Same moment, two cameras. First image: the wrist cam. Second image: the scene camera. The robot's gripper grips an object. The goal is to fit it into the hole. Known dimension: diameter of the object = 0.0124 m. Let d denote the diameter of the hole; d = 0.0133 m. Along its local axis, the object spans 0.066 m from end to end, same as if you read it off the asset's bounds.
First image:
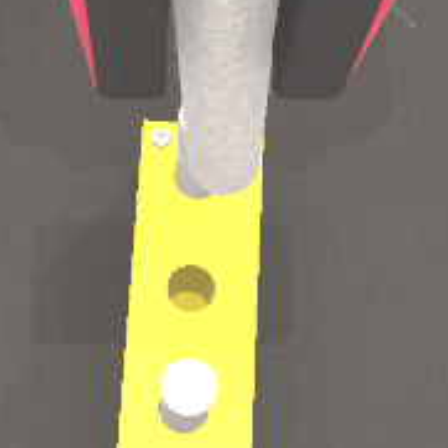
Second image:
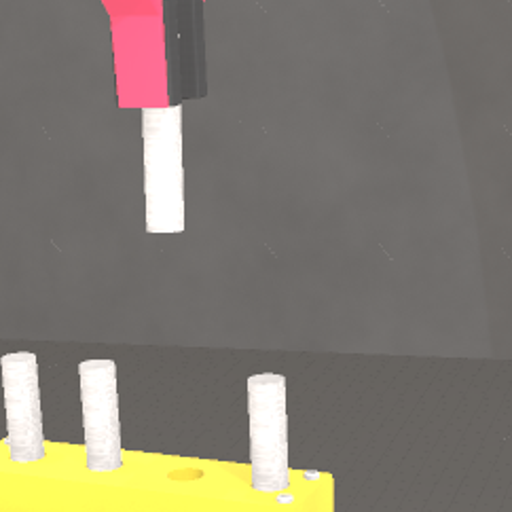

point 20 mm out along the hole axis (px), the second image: (182, 420)
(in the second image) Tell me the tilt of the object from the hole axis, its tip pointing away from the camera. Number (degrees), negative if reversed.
-4
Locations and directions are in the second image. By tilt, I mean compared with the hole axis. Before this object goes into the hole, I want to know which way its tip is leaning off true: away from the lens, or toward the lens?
Toward the lens
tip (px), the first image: (223, 161)
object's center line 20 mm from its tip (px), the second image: (163, 169)
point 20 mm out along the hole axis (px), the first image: (194, 267)
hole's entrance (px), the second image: (185, 474)
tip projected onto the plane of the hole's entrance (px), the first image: (199, 291)
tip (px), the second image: (165, 230)
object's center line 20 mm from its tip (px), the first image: (224, 107)
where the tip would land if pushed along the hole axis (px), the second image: (180, 476)
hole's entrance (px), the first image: (191, 288)
